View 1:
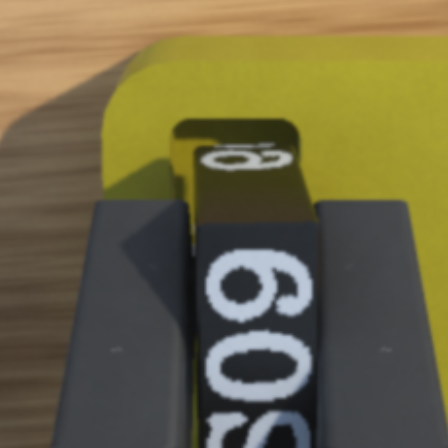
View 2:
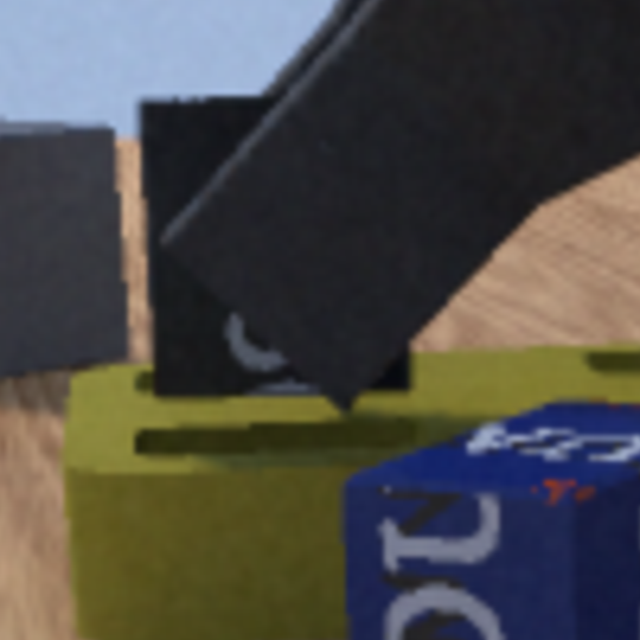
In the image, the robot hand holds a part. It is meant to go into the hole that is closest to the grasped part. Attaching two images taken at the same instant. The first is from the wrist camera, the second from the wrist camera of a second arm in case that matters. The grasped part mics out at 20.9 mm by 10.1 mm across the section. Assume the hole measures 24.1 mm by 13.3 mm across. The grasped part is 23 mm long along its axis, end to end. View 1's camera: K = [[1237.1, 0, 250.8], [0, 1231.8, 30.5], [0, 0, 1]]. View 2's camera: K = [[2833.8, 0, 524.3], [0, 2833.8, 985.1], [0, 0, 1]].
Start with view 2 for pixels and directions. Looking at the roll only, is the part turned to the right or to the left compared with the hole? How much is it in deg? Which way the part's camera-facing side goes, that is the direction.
0°
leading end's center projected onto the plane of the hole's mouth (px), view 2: (284, 434)
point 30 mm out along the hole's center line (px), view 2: (263, 52)

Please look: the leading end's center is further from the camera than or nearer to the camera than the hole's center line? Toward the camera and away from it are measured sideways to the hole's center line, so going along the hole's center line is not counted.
further

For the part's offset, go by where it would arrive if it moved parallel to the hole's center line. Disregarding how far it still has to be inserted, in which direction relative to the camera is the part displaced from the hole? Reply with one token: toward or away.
away
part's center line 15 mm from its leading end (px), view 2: (273, 200)
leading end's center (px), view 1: (244, 244)
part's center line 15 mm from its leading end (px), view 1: (253, 304)
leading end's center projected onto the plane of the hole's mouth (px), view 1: (244, 232)
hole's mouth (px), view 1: (235, 231)

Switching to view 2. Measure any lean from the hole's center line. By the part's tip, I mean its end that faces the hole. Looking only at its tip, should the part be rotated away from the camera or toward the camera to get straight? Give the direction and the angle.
Away from the camera, 3°

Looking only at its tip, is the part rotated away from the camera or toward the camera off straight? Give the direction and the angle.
Toward the camera, 3°
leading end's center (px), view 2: (282, 390)
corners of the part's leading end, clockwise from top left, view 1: (193, 145), (294, 143), (293, 339), (194, 342)
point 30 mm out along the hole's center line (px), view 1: (230, 358)
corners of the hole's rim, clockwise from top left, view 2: (135, 428), (422, 416), (438, 444), (135, 458)
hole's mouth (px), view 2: (283, 436)
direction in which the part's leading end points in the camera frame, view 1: [-0.06, -0.19, 0.98]

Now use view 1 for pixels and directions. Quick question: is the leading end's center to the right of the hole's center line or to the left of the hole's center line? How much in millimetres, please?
0.9 mm right

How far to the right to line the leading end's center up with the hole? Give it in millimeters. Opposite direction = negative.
-0.9
